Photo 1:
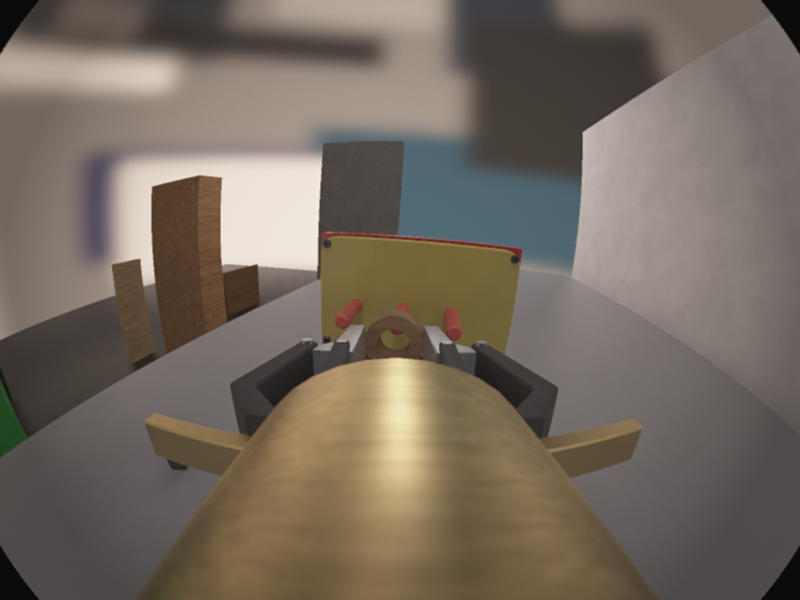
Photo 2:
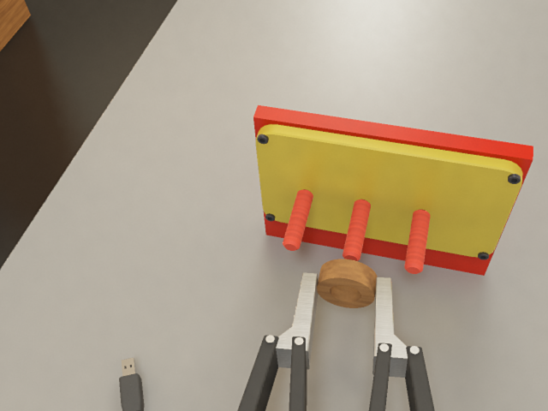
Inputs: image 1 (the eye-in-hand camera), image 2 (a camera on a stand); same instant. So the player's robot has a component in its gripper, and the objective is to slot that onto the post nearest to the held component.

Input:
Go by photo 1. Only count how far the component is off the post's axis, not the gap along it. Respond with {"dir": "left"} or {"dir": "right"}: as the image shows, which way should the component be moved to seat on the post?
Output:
{"dir": "left"}
